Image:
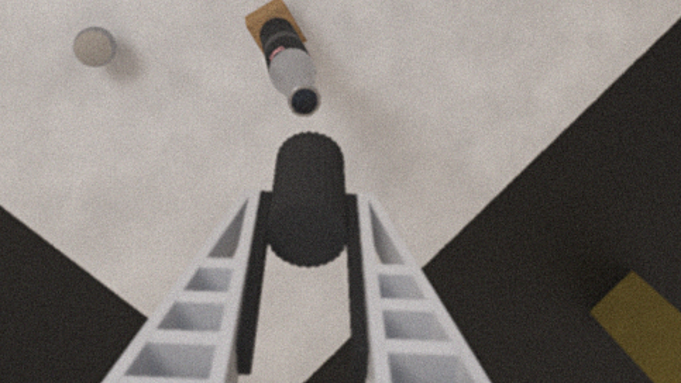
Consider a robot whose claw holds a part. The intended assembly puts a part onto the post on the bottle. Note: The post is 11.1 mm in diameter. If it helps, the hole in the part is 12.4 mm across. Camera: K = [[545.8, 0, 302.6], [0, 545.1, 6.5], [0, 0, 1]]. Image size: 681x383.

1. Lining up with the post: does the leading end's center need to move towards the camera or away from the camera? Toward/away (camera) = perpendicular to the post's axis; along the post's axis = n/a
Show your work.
Leading end at [310, 160], post at [304, 101]
Gap along the axis ≈ 51.3 mm
Pushed straight on, it lands at [287, 92]
Its miss has a component of 14.9 px towards the camera
Scale that way ≈ 2.86 px/mm
Offset = 14.9 / 2.86 = 5.2 mm
Answer: away
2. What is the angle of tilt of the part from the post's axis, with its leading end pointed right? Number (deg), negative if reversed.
13
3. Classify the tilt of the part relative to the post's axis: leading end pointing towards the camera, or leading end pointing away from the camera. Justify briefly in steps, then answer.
Leading end at [310, 160]
20 mm back along its center line: [307, 220]
If it were straight, that would be at [324, 203]
The difference has a component of 11.5 px away from the camera
At about 4.46 px/mm, that's 11.5 / 4.46 = 2.6 mm
Its rear end leans asin(2.6 / 20) = 7° that way, so its leading end points towards the camera
Answer: towards
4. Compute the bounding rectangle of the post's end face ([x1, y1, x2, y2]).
[288, 85, 321, 117]
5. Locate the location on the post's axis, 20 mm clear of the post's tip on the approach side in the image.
[313, 123]
